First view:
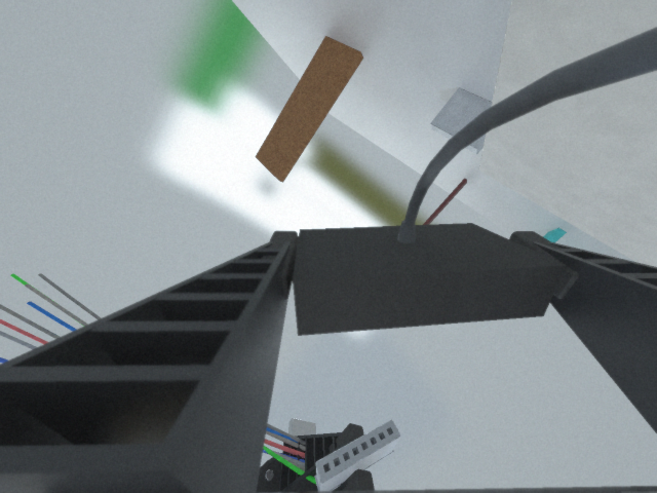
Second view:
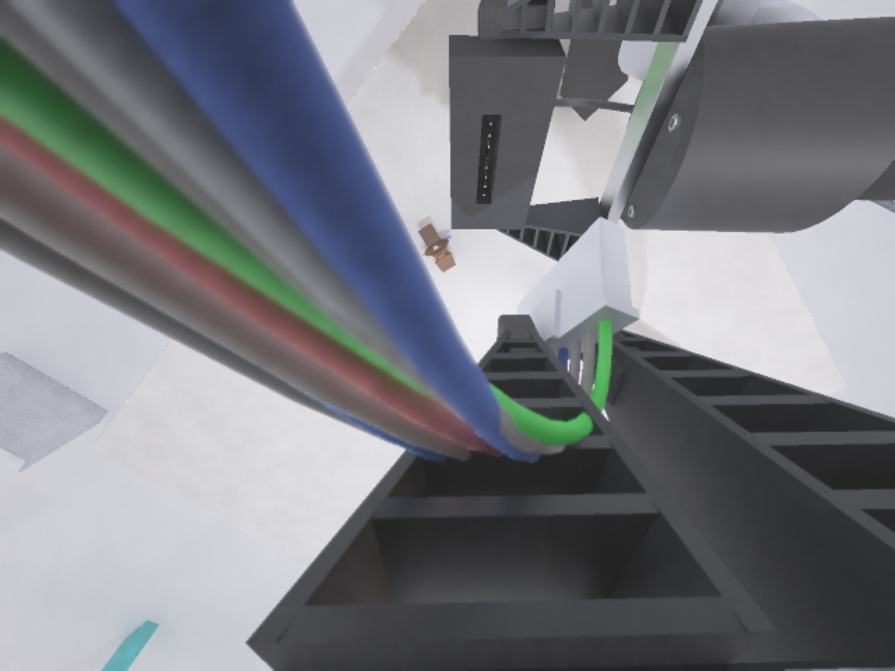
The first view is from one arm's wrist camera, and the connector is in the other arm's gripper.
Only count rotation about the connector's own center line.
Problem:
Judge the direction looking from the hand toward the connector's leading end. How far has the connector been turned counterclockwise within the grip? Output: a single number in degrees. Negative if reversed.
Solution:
-18
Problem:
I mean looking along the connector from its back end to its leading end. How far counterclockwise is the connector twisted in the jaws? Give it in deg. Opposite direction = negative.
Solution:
-18
